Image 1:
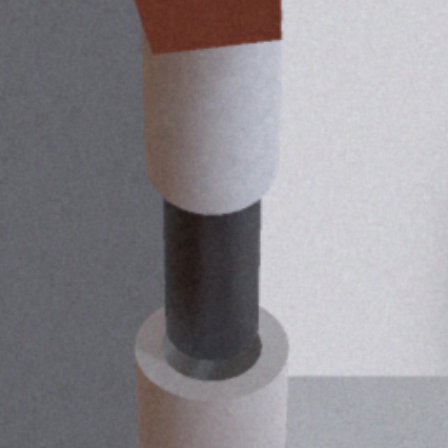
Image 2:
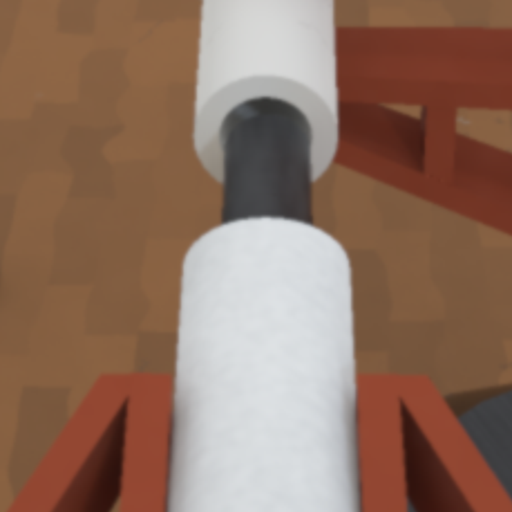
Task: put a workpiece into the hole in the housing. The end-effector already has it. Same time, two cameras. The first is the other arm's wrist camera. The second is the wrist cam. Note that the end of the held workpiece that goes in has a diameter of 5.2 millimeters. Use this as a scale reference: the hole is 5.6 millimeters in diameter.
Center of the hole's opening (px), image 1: (211, 345)
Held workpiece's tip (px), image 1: (212, 329)
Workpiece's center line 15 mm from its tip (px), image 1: (212, 111)
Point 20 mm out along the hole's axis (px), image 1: (212, 49)
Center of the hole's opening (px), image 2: (265, 136)
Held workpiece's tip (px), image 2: (267, 149)
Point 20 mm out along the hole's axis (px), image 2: (262, 346)
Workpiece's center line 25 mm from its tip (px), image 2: (264, 426)
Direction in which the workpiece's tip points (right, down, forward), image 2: [0.00, -0.48, 0.88]
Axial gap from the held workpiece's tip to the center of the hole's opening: 1 mm
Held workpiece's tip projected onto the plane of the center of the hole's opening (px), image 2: (267, 136)
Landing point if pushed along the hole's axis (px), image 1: (212, 347)

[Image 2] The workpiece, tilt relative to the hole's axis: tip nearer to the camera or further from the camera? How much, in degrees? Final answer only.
0°
